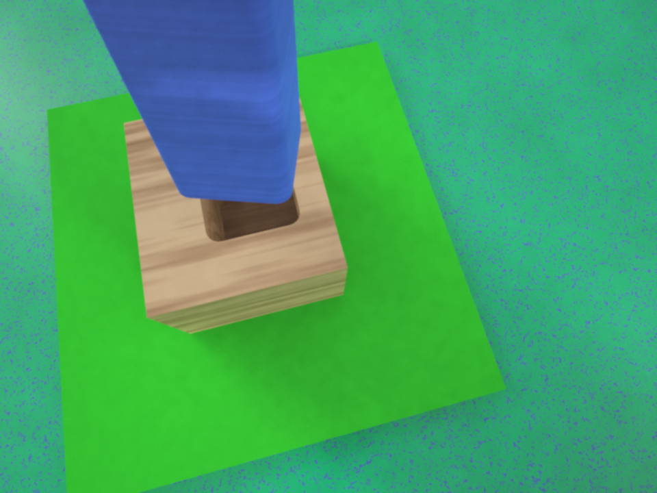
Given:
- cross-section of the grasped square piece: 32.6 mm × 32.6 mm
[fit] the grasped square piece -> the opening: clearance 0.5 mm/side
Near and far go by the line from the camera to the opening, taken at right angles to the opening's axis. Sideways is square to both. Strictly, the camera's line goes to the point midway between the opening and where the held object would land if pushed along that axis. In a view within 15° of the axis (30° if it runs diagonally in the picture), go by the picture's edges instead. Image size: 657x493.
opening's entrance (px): (246,190)
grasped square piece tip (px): (242,155)
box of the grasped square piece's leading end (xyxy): [174, 113, 302, 204]
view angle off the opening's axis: 28°
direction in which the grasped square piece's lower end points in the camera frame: [-0.01, 0.48, 0.87]
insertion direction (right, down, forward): [0.00, 0.31, 0.95]
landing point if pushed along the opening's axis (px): (257,195)
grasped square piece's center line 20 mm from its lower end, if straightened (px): (226,114)

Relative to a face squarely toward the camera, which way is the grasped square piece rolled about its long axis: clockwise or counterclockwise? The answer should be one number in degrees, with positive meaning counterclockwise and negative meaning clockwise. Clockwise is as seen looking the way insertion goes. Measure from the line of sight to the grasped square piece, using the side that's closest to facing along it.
-20

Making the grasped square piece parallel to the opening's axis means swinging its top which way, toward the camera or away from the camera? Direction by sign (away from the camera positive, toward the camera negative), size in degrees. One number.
-9

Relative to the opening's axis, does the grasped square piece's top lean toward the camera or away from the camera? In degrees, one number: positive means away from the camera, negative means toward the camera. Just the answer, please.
9

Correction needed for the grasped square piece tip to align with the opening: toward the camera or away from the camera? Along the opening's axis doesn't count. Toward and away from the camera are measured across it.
away

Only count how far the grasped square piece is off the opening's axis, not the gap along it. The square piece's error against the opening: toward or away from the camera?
Toward

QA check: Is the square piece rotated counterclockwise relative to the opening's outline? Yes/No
No

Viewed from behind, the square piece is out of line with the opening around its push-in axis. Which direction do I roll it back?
Counterclockwise

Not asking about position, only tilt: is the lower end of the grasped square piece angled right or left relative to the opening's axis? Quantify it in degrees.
left, 5°

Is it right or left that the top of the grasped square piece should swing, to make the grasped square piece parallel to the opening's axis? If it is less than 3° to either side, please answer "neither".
left
